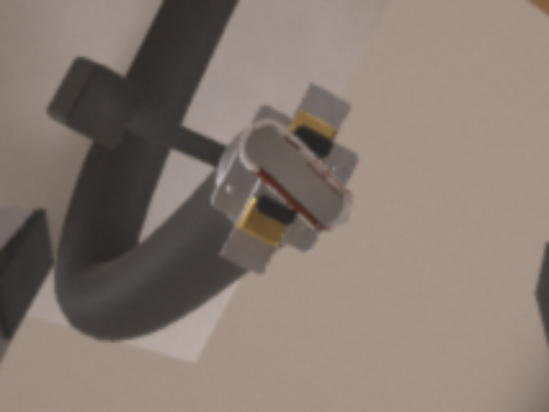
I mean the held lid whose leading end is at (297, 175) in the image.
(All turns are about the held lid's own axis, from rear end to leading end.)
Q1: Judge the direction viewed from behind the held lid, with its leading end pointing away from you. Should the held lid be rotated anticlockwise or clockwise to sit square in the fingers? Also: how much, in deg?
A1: Clockwise, 16°
